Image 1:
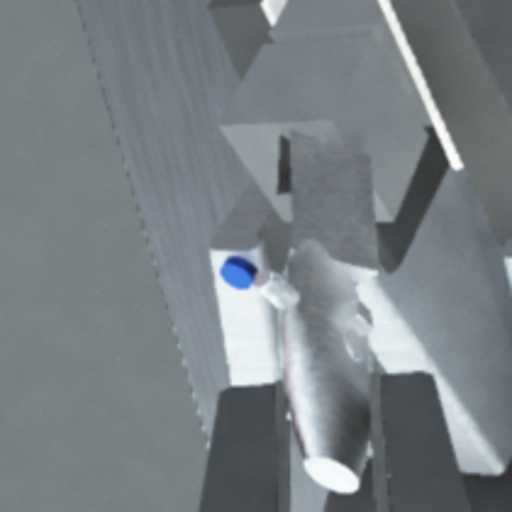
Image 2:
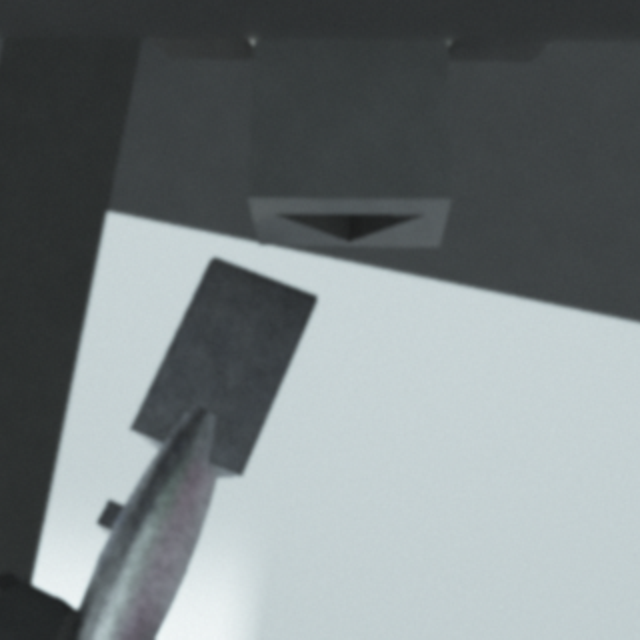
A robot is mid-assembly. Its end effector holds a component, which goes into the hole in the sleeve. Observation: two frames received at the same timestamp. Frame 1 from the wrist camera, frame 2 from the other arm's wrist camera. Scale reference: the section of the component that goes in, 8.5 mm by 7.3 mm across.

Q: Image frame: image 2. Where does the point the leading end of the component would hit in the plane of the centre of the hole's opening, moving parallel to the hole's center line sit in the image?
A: [270, 241]
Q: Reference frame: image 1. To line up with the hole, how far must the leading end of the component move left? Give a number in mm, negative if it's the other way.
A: 0.3
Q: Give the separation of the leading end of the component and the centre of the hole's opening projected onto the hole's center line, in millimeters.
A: 3.3 mm
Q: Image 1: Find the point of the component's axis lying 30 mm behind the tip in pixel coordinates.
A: [331, 457]
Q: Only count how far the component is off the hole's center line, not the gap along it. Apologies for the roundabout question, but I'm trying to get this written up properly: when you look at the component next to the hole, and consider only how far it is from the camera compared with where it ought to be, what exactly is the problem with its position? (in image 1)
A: It's too close to the camera
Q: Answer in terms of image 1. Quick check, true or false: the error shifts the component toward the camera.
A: True
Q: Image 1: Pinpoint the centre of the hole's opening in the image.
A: [306, 173]
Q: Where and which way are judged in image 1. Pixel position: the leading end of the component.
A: [317, 157]
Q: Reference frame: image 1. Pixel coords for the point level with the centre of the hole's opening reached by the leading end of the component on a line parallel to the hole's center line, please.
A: [330, 131]
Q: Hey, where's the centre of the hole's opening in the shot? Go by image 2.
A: [349, 224]
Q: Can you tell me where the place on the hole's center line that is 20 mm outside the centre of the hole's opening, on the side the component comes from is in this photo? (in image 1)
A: [224, 346]
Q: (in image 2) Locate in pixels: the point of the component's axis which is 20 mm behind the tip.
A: [146, 558]
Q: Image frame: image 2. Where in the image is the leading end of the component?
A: [269, 286]
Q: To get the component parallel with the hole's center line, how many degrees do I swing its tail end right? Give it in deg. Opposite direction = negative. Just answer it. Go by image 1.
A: -21
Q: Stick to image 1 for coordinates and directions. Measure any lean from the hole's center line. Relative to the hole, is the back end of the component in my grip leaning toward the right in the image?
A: Yes
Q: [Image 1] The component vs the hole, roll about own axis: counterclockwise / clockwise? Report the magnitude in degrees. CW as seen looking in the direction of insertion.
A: counterclockwise, 5°
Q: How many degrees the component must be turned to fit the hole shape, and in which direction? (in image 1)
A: 5° clockwise
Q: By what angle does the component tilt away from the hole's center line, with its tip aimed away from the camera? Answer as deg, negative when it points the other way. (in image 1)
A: 10
